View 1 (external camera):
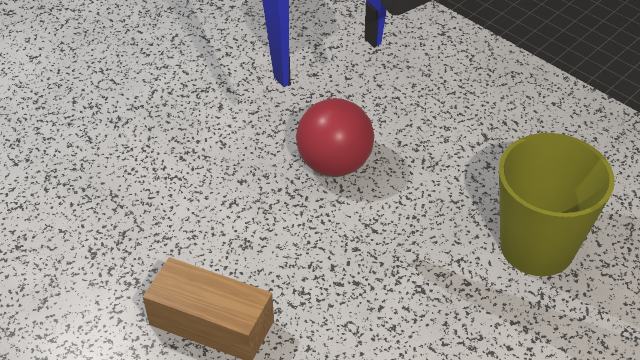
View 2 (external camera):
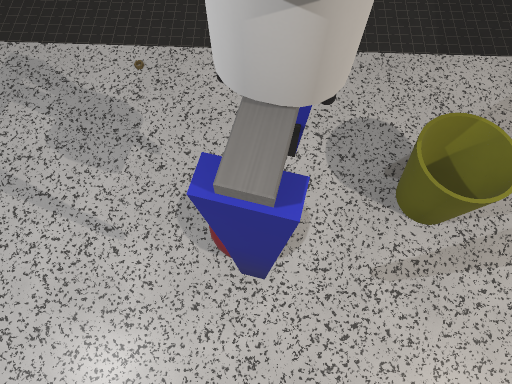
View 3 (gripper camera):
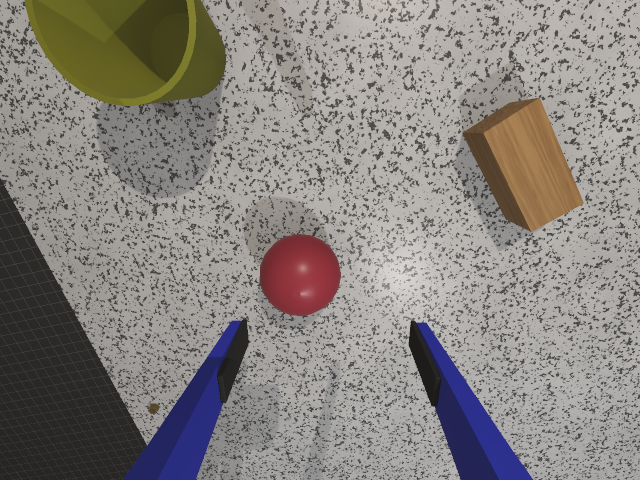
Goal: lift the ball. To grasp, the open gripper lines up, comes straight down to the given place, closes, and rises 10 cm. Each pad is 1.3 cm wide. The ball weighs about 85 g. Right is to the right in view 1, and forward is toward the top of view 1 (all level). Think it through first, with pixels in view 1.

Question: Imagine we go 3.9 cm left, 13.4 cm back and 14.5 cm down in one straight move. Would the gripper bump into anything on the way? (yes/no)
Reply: Path of the gripper's tip: [328, 61] to [276, 330]
Height above the table: 14.2 cm to -0.3 cm
After 14.9 cm, a finger hits the wooden block at [249, 290].
Answer: yes
